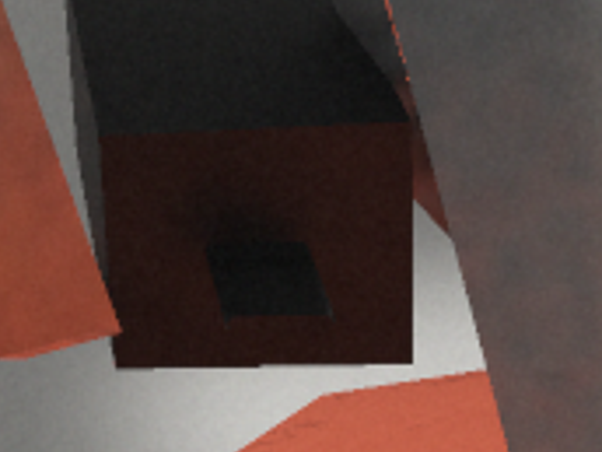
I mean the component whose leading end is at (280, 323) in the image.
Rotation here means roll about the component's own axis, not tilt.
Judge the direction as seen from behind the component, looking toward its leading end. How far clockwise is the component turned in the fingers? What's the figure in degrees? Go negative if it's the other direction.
-13
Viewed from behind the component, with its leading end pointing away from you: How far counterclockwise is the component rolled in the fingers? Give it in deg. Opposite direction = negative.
+13
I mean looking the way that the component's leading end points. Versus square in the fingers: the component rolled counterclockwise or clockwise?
Counterclockwise
